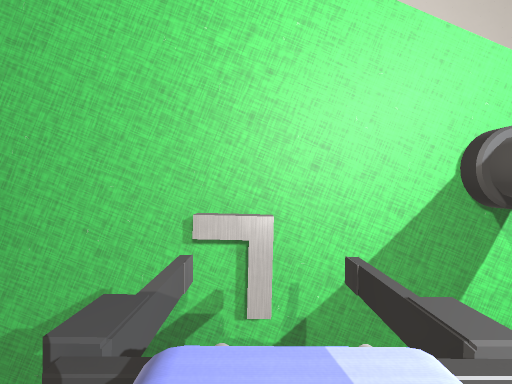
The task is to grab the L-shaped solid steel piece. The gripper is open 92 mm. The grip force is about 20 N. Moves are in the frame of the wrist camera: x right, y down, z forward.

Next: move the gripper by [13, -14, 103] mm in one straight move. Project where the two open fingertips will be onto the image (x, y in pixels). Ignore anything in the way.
[233, 220] and [316, 221]

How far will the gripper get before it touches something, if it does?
About 96 mm

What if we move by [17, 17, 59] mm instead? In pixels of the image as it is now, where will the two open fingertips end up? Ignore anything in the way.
[232, 262] and [336, 264]

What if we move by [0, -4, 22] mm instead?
[203, 251] and [332, 253]

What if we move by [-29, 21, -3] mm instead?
[142, 305] and [297, 306]

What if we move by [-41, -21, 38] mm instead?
[155, 223] and [272, 224]

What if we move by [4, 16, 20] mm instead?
[206, 281] and [338, 282]

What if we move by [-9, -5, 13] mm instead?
[185, 253] and [324, 255]

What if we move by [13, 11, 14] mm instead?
[218, 277] and [354, 278]

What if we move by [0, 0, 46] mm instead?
[209, 247] and [321, 249]
